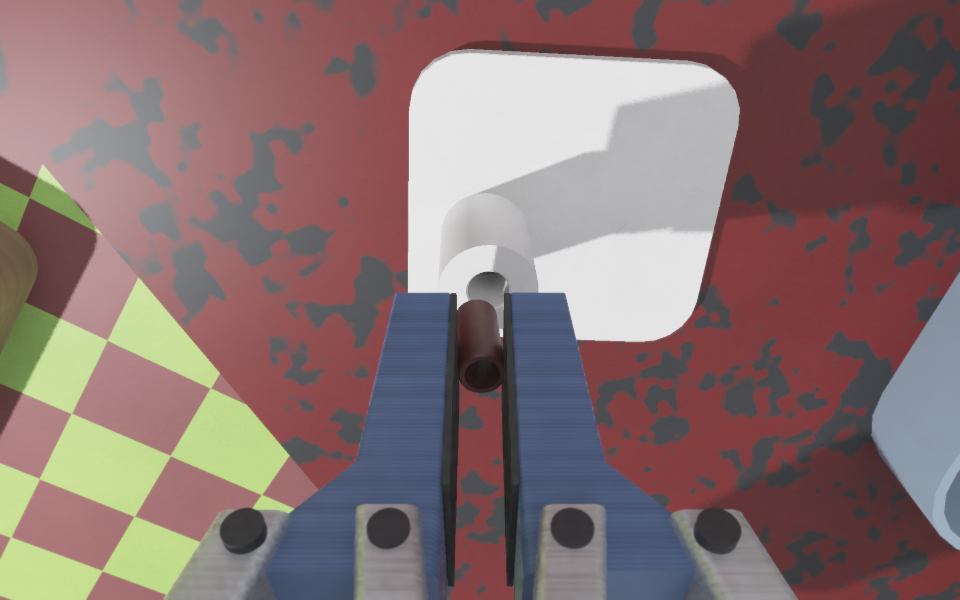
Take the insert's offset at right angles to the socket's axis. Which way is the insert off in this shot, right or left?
It's off to the left.
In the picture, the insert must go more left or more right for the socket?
More right
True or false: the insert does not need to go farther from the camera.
True
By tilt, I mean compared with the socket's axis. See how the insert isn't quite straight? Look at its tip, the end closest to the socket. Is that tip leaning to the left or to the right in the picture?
Left
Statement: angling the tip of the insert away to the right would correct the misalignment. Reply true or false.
true
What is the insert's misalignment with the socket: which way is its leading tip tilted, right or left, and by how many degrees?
Left, 2 degrees
